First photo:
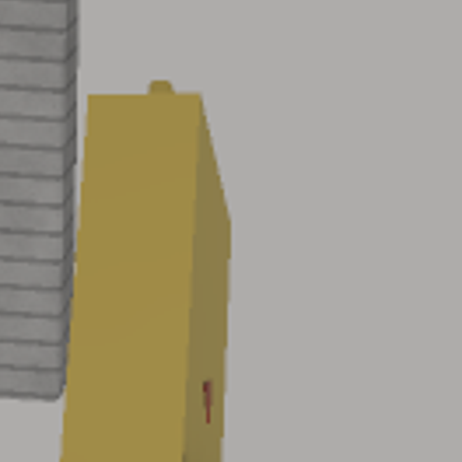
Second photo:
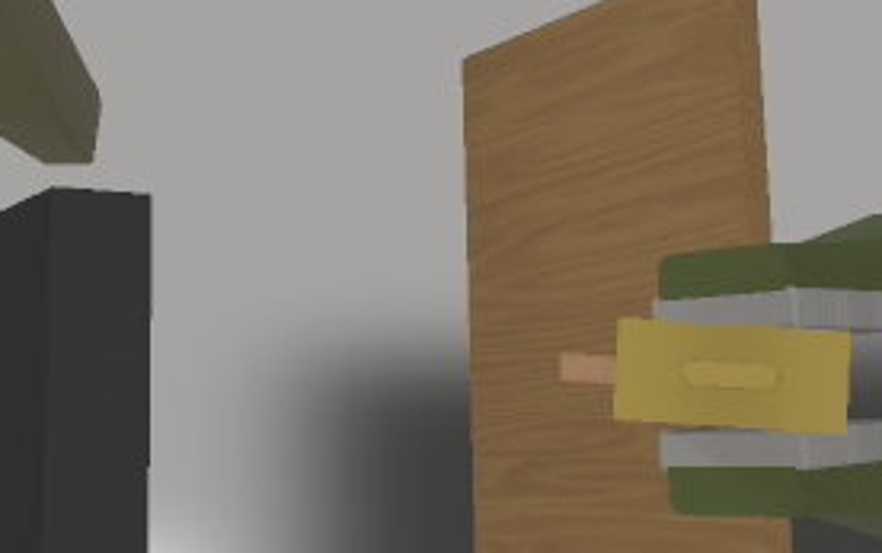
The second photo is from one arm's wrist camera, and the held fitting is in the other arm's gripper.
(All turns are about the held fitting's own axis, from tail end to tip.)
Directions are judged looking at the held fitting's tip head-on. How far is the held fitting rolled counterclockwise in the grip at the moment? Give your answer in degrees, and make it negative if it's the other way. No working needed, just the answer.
-6

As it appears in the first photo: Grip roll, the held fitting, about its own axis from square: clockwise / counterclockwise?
Counterclockwise

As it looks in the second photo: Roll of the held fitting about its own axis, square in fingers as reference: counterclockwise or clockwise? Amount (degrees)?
Clockwise, 6°
